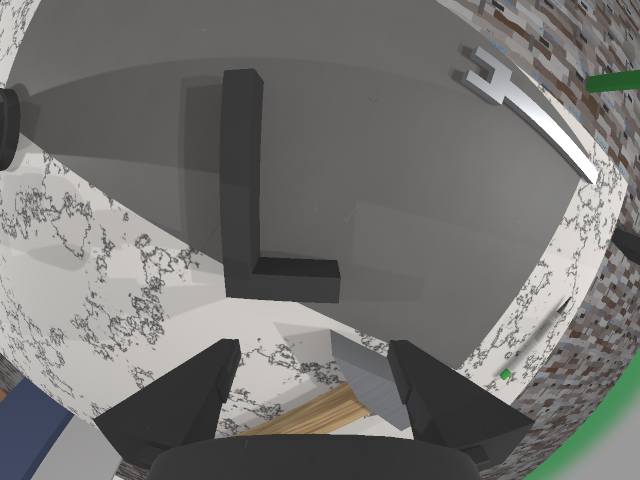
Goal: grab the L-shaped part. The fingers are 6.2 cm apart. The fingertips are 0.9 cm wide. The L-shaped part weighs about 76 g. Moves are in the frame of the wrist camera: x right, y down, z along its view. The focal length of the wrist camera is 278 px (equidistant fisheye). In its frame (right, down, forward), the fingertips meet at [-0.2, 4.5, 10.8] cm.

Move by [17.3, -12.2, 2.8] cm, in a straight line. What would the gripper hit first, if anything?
Nothing

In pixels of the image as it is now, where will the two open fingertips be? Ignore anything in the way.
[531, 122] and [581, 140]

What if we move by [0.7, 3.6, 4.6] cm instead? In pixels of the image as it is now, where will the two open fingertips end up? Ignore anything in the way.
[276, 373] and [378, 373]

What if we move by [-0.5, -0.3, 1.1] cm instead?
[235, 331] and [371, 333]

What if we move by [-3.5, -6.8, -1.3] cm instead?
[147, 183] and [300, 176]
